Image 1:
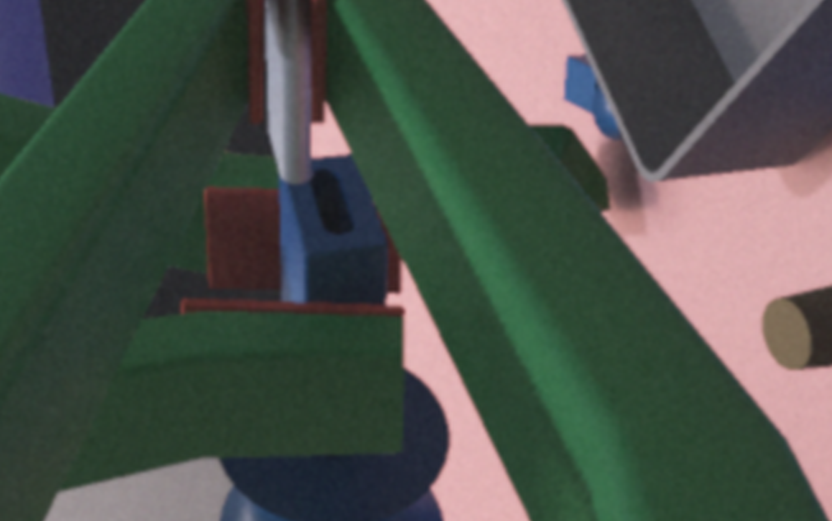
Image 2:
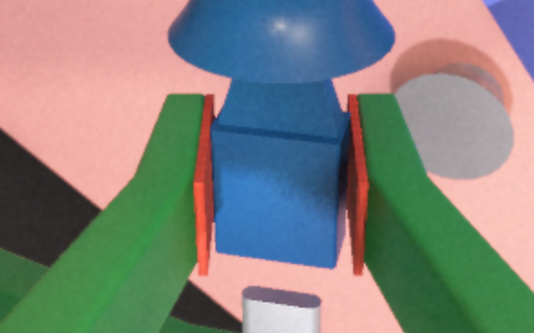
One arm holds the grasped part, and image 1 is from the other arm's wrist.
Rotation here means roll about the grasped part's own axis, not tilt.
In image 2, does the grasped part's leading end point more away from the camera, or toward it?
away

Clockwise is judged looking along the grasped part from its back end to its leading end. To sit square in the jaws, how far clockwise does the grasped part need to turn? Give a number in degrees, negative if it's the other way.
-13

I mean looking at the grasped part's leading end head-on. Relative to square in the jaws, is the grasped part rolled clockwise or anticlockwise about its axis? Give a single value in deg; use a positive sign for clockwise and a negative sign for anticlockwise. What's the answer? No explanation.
-13

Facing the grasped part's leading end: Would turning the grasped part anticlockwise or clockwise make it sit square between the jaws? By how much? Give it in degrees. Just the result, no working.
clockwise, 13°
